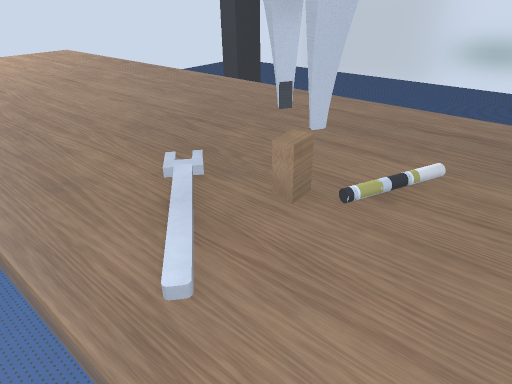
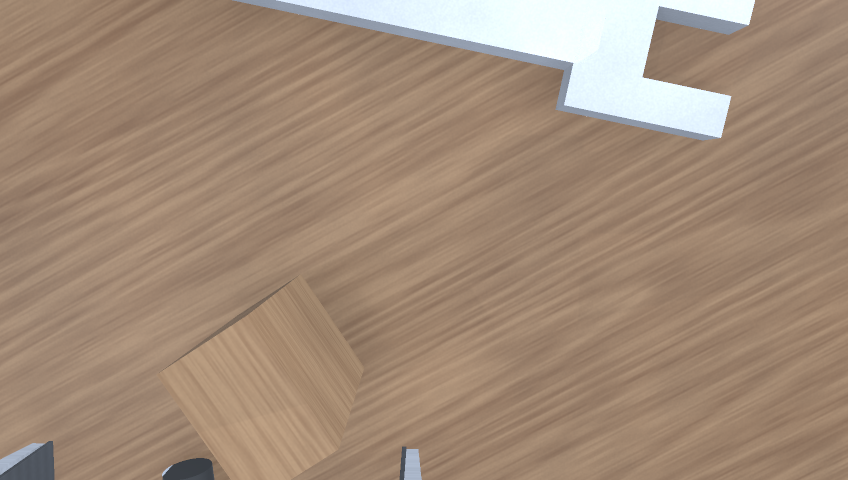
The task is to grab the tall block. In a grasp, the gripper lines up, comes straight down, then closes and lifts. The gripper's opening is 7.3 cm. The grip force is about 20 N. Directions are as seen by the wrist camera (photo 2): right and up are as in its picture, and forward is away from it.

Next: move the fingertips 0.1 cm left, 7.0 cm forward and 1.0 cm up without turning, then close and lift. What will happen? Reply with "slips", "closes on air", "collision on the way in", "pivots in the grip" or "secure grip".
secure grip

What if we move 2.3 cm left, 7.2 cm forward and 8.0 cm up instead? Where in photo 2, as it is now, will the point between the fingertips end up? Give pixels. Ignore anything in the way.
(225, 146)

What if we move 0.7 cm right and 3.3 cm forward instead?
(293, 430)

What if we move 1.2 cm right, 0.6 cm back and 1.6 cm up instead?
(281, 409)

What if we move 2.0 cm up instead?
(228, 381)
